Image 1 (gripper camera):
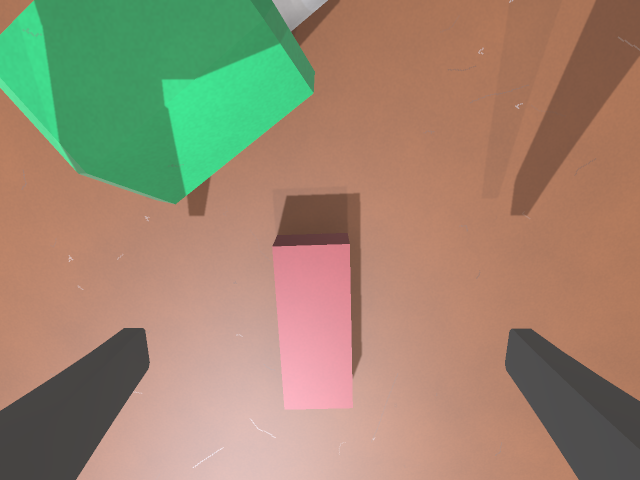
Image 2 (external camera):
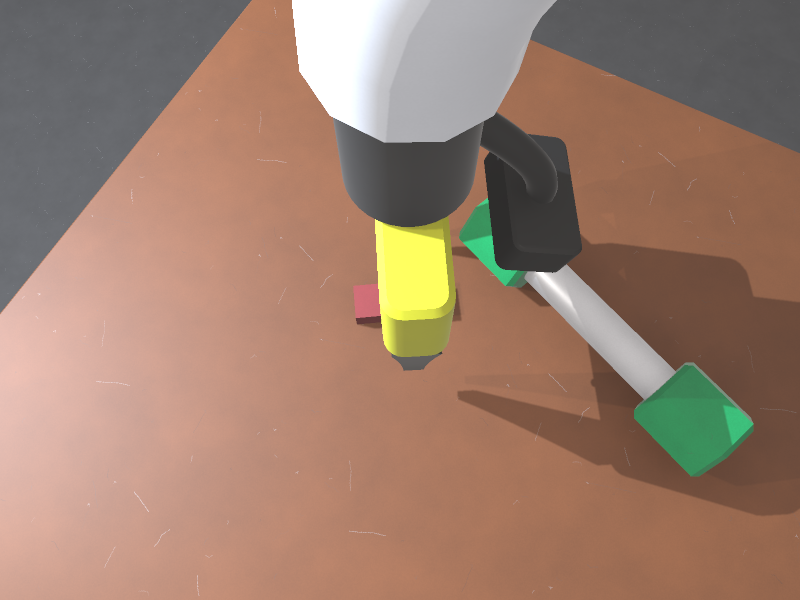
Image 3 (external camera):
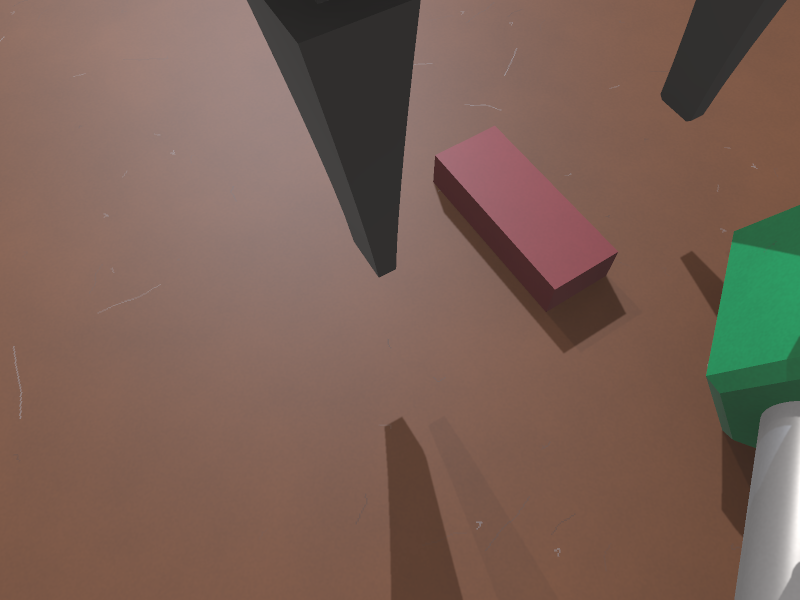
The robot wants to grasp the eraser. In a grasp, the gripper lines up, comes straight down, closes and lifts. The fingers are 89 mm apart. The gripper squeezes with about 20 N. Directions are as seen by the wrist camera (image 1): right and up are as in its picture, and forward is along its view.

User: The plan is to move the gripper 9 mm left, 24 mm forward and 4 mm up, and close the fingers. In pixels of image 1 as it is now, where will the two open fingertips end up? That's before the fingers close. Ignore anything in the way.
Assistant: (151, 313) and (439, 313)

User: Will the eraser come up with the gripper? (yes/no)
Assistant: yes

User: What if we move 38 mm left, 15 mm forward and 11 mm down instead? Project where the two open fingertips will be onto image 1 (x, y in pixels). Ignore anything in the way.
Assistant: (36, 372) and (347, 373)

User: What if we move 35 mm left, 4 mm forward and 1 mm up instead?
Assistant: (19, 336) and (362, 337)

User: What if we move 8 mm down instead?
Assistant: (149, 376) and (508, 377)

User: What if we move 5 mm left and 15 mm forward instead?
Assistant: (152, 332) and (464, 333)
